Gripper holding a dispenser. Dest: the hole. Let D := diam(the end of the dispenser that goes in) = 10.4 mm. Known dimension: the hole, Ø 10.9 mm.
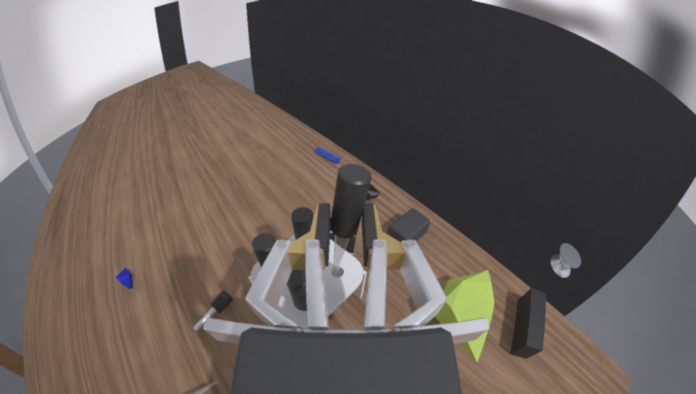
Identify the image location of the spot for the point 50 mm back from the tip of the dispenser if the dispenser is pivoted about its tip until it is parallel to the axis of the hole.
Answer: (334, 234)
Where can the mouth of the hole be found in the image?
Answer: (337, 271)
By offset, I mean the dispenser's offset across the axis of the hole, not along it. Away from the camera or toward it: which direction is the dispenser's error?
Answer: Toward the camera.
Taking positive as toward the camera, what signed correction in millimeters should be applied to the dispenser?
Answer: -9.3 mm
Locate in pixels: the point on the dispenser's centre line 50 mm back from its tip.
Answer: (342, 233)
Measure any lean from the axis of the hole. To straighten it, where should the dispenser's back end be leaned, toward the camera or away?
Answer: It should be leaned toward the camera.
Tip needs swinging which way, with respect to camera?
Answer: Away from the camera.
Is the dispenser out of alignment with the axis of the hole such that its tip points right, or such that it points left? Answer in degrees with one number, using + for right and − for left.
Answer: -6
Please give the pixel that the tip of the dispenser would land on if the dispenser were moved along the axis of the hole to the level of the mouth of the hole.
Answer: (334, 281)
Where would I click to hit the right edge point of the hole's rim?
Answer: (344, 271)
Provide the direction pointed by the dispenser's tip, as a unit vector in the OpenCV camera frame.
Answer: [-0.14, 0.74, 0.66]
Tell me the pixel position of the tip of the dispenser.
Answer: (334, 275)
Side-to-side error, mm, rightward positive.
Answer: -2.5 mm
